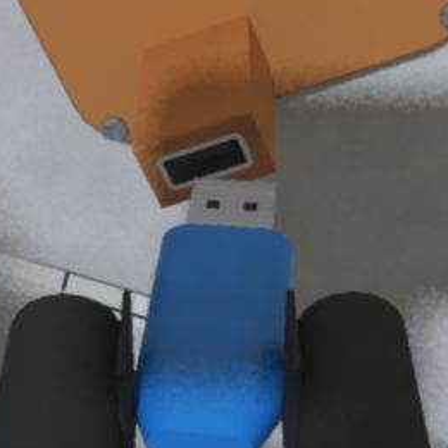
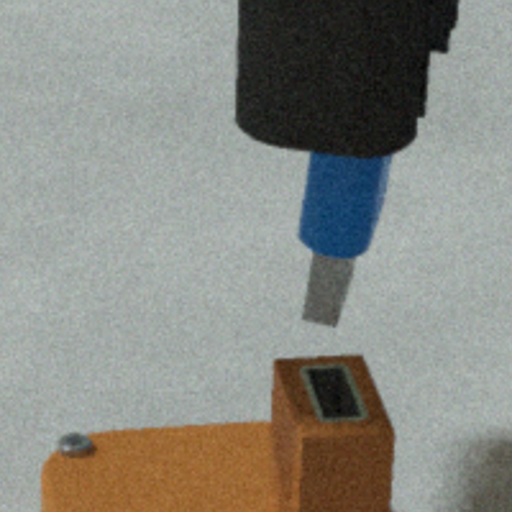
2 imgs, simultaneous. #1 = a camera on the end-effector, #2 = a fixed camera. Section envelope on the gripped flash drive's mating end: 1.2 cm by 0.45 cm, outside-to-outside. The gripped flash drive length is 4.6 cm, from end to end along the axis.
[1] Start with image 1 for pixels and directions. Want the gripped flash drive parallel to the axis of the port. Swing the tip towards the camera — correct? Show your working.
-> Tip at (235, 191)
30 mm back along its center line: (214, 346)
If it were straight, that would be at (236, 327)
The difference has a component of 20.6 px away from the camera
At about 6.1 px/mm, that's 20.6 / 6.1 = 3.4 mm
Its tail end leans asin(3.4 / 30) = 7° that way, so its tip points towards the camera
Answer: no
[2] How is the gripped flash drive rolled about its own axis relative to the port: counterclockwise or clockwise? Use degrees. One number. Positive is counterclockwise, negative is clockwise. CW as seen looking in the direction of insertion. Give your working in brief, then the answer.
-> Across its tip, its midline runs from (194, 188) to (277, 193)
Matched to the port, that would run from (197, 200) to (274, 182)
So it's rolled about 21° clockwise
Answer: -21
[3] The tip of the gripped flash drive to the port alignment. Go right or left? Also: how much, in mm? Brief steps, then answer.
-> Tip at (235, 191), port at (205, 162)
Gap along the axis ≈ 10.9 mm
Pushed straight in, it lands at (235, 150)
Its miss has a component of 30.0 px right
Scale that way ≈ 6.56 px/mm
Offset = 30.0 / 6.56 = 4.6 mm
Answer: 4.6 mm left
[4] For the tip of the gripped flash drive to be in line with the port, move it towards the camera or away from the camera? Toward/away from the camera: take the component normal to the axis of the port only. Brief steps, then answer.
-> Image 1: tip at (235, 191), port at (205, 162)
Image 2: tip at (327, 298), port at (333, 393)
Let g be the gap along the axis, d the offset away from image 1's camera, and s the offset to the right in image 1
s ≈ 4.6 mm
In image 1 it looks 4.1 mm out along the axis: 0.54 g + 0.84 d - 0.02 s = 4.1
In image 2 it looks 11.9 mm out along the axis: 0.86 g - 0.08 d + 0.51 s = 11.9
Solving: g = 10.9 mm, d = -2.0 mm
Answer: away
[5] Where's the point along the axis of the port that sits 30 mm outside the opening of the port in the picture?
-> (201, 285)
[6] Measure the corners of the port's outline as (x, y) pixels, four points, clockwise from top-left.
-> (161, 161), (237, 137), (248, 162), (173, 186)
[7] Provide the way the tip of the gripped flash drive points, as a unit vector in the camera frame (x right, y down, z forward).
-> [0.08, -0.64, 0.77]
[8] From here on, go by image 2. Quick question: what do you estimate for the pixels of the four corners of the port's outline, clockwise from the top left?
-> (305, 369), (342, 367), (362, 417), (324, 419)
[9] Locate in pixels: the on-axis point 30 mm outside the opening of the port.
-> (344, 180)
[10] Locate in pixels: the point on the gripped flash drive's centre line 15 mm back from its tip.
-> (344, 199)
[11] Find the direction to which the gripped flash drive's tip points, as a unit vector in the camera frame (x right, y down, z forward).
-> [-0.21, 0.75, 0.63]
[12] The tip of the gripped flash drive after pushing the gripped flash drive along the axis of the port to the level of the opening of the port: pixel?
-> (323, 373)
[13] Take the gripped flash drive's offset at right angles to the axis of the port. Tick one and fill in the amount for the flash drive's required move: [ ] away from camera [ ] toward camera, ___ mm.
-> Toward camera, 4.8 mm
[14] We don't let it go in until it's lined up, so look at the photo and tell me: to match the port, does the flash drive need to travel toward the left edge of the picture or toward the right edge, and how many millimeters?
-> Toward the right edge, 1.4 mm
